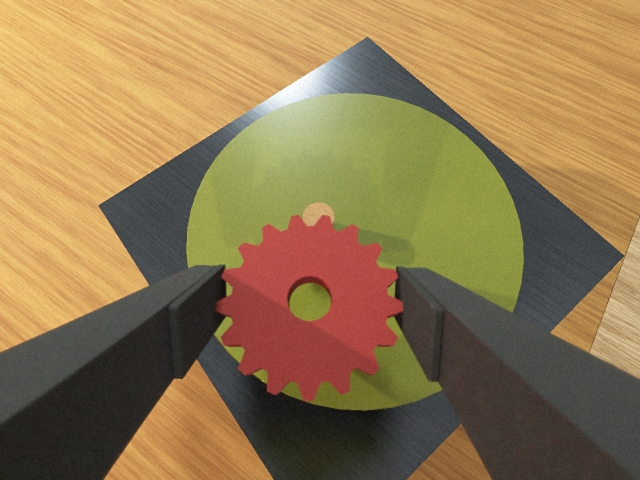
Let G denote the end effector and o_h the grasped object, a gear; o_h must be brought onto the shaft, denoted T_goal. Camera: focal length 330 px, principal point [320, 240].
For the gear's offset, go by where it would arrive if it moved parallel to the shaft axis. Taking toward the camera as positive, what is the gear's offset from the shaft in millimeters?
34.5 mm
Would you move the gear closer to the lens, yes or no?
No
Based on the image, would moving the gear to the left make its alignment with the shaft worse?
Yes
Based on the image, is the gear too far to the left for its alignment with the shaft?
Yes
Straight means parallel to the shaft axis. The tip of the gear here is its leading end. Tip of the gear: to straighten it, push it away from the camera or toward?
Away
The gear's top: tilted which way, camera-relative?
Away from the camera.
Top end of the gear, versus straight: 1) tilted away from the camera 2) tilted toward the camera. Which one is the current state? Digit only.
1
